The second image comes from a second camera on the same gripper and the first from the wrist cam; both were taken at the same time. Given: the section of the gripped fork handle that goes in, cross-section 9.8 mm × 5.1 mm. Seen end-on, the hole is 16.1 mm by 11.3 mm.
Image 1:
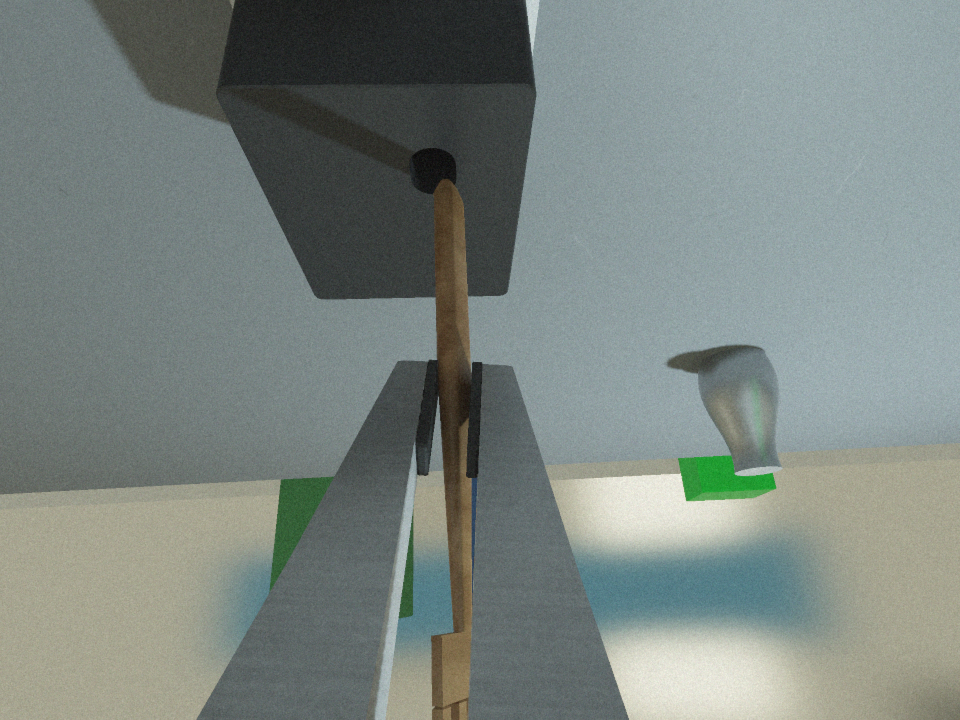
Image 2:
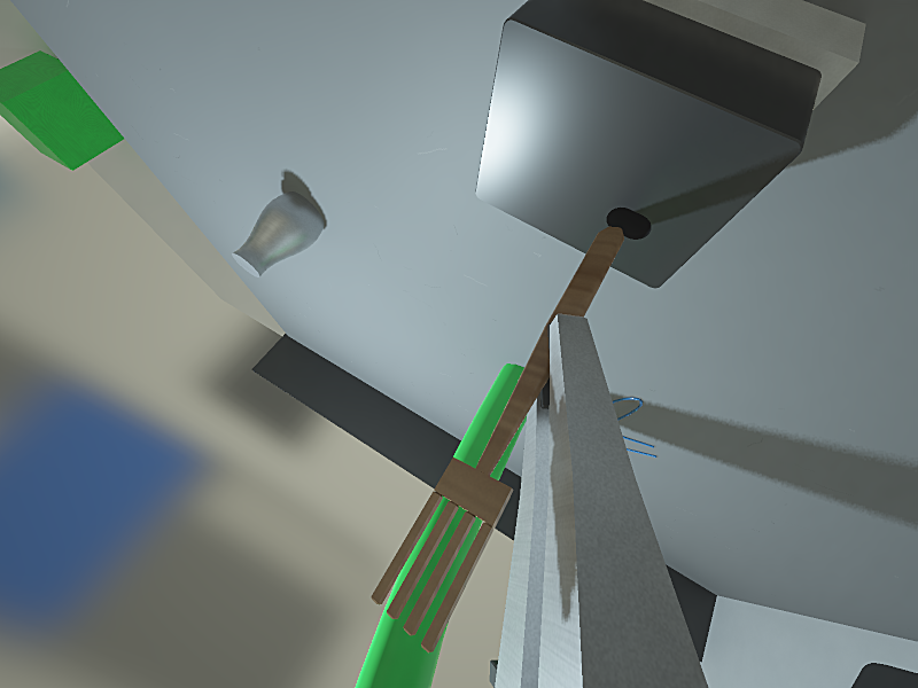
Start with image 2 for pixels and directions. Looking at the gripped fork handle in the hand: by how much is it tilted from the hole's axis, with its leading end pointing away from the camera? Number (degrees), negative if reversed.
0
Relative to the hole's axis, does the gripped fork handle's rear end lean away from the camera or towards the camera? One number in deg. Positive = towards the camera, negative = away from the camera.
0
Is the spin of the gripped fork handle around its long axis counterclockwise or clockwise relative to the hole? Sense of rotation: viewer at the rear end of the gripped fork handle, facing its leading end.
Counterclockwise
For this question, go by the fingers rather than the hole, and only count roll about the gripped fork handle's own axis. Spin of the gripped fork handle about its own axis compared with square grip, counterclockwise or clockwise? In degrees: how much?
27° counterclockwise
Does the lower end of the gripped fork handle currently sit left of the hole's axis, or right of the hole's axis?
Left
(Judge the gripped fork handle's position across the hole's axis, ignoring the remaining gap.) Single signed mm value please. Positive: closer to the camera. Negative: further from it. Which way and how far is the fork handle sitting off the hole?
-3.3
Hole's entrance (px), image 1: (433, 172)
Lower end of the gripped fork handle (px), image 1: (448, 186)
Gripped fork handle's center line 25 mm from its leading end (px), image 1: (451, 271)
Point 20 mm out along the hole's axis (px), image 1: (433, 239)
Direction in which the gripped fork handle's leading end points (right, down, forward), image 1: [-0.05, -0.92, 0.40]
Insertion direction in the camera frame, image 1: [-0.04, -0.92, 0.40]
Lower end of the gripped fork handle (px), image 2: (614, 230)
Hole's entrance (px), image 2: (628, 223)
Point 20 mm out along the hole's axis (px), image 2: (608, 260)
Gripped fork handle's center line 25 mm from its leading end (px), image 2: (588, 277)
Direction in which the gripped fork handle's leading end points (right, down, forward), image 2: [0.51, -0.76, 0.39]
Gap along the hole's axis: 1.9 mm
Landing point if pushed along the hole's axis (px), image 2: (615, 227)
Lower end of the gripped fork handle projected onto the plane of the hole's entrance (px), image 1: (448, 180)
